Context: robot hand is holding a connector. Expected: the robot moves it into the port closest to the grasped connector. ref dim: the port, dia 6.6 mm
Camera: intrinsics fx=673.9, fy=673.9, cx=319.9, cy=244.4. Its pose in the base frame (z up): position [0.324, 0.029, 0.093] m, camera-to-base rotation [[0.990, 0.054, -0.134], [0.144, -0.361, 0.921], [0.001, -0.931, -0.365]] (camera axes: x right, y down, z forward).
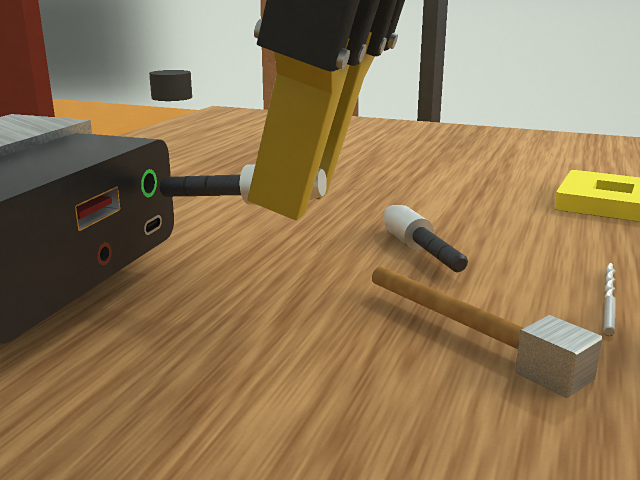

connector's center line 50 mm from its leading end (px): (310, 182)
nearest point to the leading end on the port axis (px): (162, 184)
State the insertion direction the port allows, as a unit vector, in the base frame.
[-0.98, 0.18, 0.00]
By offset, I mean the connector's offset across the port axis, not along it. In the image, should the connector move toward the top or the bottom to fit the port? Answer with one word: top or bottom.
top
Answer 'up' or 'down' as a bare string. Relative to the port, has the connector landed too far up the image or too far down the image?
down
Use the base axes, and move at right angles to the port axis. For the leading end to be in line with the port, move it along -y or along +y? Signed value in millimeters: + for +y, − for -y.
0.0
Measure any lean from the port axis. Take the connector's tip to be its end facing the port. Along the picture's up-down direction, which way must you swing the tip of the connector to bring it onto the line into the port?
Upward
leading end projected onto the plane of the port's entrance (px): (149, 185)
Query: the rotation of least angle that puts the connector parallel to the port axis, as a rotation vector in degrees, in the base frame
[1, 7, 0]
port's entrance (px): (149, 183)
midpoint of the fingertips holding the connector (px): (289, 196)
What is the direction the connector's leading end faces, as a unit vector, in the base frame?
[-0.98, 0.18, -0.12]
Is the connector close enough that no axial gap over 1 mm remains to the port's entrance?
no
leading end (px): (163, 186)
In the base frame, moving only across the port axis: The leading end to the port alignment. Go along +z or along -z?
+z
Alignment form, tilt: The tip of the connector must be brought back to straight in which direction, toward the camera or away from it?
The tip must be brought back 2° toward the camera.
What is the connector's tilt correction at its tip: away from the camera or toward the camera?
The tip needs 2° toward the camera.
